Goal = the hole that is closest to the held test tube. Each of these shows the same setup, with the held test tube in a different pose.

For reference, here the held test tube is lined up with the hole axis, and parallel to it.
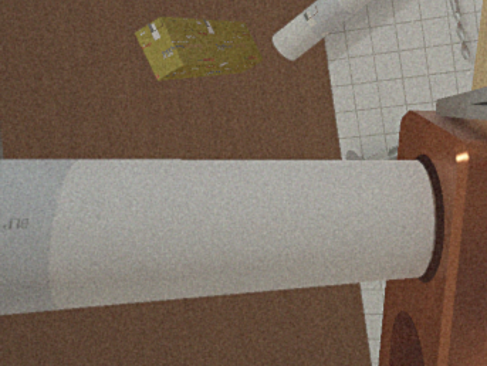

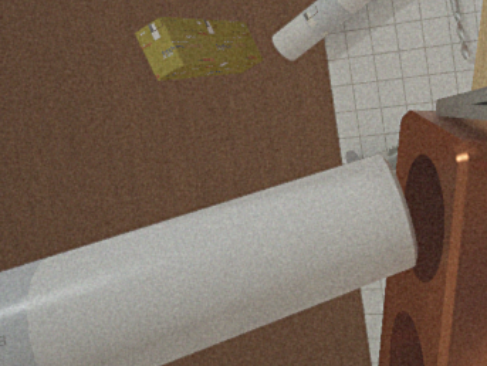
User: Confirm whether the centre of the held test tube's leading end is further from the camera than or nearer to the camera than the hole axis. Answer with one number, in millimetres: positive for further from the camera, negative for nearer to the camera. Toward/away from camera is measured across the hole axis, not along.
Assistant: -0.5
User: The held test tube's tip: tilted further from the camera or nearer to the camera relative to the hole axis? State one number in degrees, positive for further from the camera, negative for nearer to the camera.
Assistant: -8
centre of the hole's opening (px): [421, 216]
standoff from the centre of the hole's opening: 5.4 mm

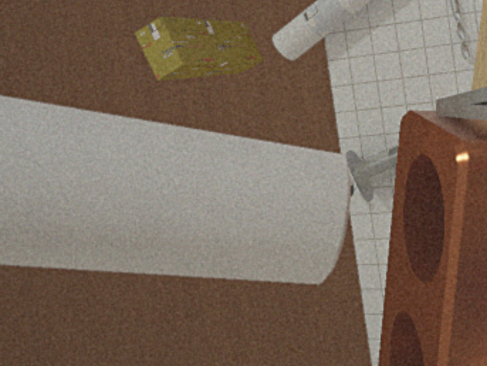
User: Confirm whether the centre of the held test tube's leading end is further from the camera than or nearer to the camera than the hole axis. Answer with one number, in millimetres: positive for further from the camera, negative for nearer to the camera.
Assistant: -5.0
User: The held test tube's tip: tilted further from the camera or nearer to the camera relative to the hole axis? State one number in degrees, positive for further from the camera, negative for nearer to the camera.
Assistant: 5
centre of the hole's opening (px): [421, 216]
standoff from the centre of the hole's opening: 20.9 mm

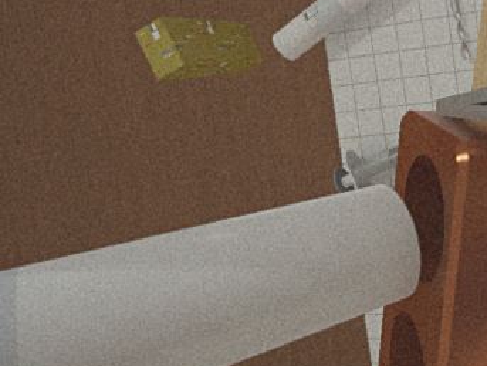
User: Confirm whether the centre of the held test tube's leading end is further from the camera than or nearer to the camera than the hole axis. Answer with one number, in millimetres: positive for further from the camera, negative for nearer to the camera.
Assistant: 4.5
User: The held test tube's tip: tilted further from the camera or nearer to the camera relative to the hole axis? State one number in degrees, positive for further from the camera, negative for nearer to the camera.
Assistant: 10
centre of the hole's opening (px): [421, 216]
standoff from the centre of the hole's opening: 5.3 mm

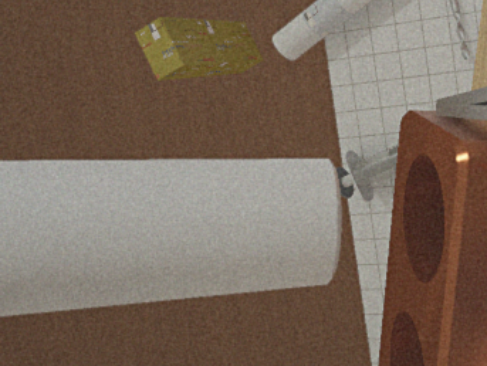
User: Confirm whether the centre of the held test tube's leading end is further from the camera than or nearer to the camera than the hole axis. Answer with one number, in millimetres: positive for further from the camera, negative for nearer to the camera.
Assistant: -0.2
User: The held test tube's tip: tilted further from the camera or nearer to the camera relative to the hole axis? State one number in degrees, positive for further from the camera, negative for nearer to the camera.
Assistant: 0
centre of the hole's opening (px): [421, 216]
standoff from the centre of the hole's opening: 20.3 mm

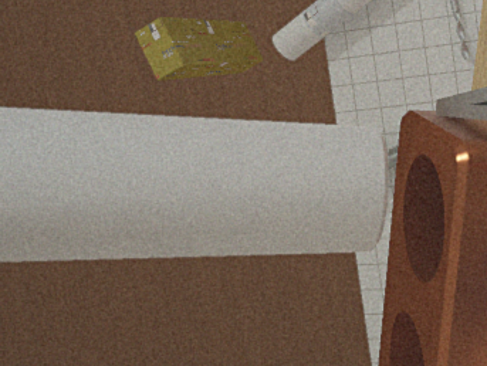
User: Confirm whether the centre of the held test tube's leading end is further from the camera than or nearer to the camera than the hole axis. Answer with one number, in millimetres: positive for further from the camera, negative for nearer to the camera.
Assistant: -5.6
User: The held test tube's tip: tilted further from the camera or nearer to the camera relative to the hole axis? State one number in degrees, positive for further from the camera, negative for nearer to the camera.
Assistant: -2
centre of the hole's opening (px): [421, 216]
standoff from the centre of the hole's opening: 11.9 mm

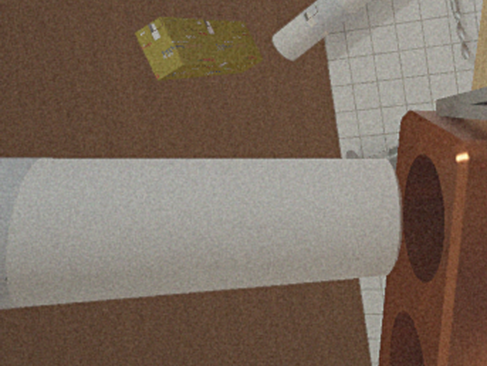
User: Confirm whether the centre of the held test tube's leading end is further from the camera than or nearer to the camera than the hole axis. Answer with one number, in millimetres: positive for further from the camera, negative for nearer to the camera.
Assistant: 3.0
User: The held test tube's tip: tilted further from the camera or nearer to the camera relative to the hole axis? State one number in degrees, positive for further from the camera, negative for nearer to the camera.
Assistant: 0
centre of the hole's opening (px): [421, 216]
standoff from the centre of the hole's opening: 7.1 mm

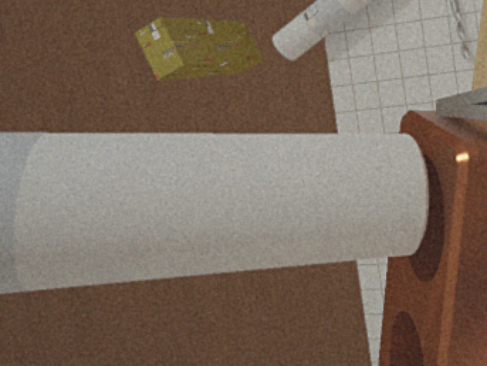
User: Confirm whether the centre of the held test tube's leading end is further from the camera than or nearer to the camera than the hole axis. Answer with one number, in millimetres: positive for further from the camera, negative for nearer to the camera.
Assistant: -4.7
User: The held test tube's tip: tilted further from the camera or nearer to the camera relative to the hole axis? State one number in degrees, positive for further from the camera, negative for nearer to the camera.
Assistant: 1
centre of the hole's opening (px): [421, 216]
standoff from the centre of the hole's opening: 4.2 mm
